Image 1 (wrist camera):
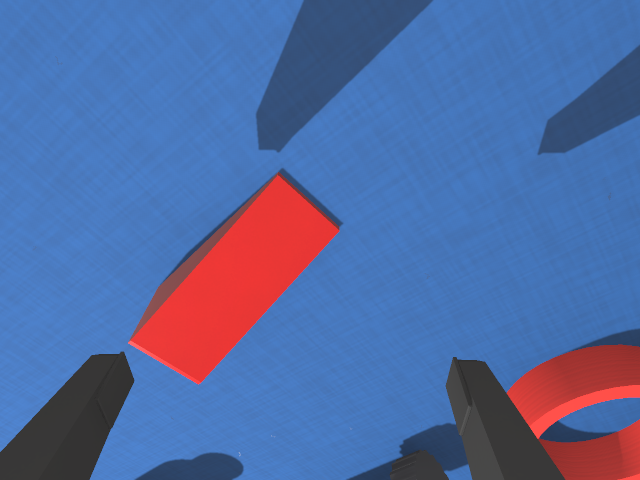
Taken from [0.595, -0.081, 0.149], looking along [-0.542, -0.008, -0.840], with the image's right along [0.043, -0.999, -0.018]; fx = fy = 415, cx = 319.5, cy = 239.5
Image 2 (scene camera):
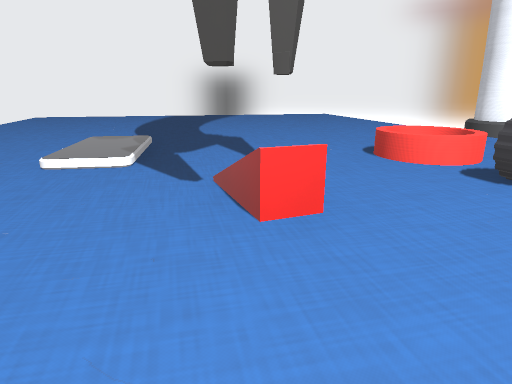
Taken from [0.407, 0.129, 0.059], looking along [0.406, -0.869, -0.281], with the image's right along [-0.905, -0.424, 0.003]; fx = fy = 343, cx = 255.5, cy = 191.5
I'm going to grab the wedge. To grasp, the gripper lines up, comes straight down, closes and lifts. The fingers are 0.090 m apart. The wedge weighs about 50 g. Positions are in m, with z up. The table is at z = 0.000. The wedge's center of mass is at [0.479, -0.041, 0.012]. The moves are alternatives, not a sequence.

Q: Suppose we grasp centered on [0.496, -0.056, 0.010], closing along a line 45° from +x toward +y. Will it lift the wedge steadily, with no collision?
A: Yes

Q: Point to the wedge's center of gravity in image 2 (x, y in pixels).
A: [268, 179]

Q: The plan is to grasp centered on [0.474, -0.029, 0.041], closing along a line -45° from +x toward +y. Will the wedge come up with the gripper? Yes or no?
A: No

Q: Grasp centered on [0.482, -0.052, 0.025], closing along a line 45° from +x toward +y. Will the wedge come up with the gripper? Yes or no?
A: No

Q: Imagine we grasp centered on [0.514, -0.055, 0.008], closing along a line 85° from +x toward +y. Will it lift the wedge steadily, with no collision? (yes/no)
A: no
